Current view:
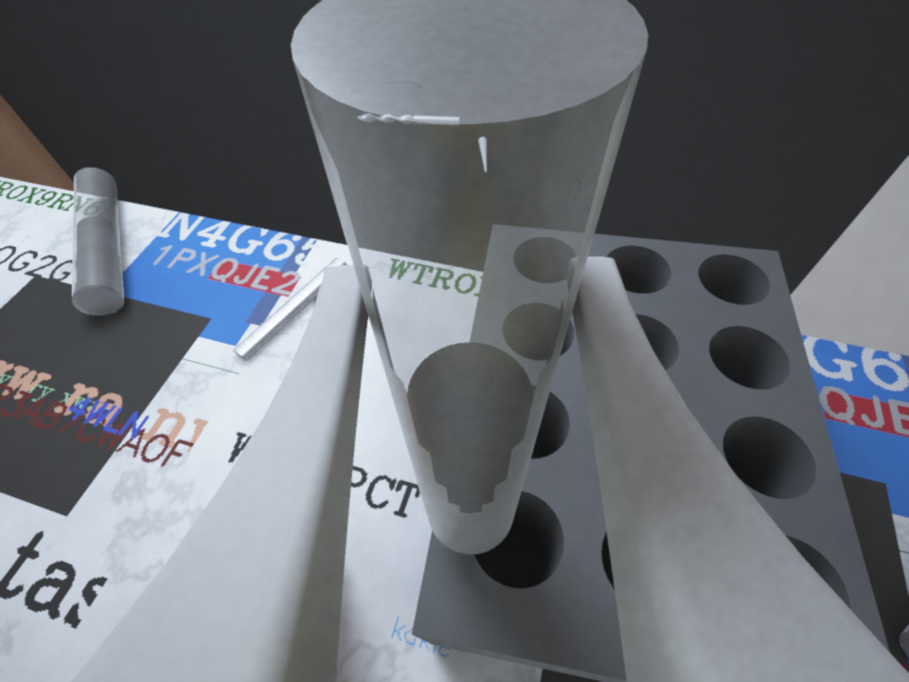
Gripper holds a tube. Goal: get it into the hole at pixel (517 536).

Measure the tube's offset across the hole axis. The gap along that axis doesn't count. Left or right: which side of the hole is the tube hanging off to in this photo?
left
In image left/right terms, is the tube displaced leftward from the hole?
Yes
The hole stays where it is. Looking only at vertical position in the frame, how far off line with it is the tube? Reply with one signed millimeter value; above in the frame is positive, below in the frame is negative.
+5.3 mm
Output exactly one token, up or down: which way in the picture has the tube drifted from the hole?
up
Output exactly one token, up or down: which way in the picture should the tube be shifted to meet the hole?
down
